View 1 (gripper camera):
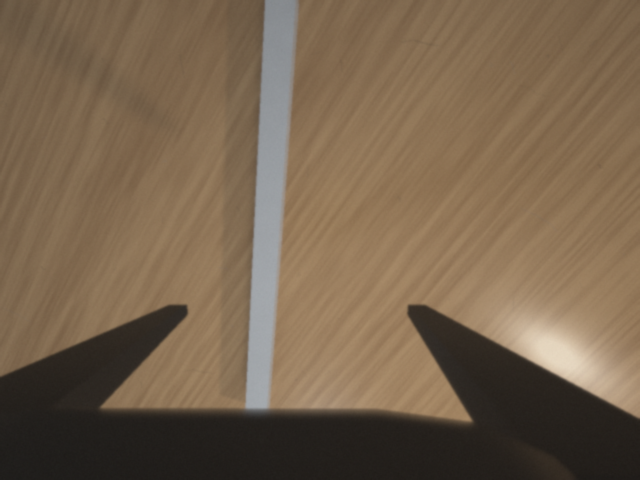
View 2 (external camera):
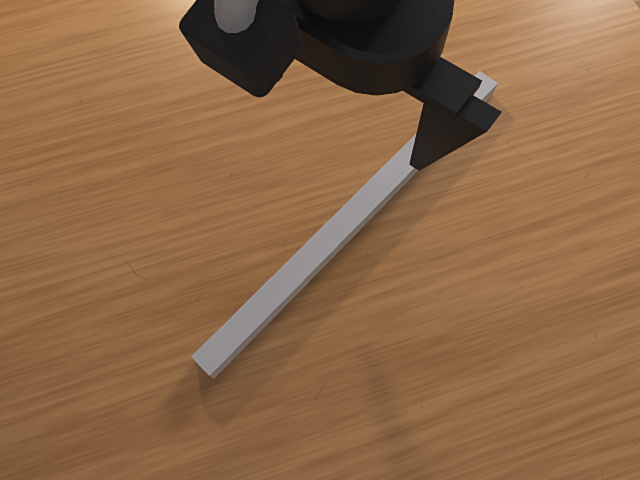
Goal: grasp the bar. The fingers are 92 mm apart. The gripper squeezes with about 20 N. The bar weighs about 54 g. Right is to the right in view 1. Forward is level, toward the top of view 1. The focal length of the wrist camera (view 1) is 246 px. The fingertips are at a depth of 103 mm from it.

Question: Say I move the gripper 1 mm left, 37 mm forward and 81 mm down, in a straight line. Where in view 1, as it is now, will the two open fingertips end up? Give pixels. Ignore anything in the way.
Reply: (241, 206) and (370, 206)

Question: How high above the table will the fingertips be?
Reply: -9 mm

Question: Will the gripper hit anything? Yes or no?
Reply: Yes

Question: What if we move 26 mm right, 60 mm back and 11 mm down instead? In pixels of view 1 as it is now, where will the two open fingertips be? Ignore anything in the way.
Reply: (263, 406) and (442, 406)

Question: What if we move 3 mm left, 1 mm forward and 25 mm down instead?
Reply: (206, 285) and (384, 285)
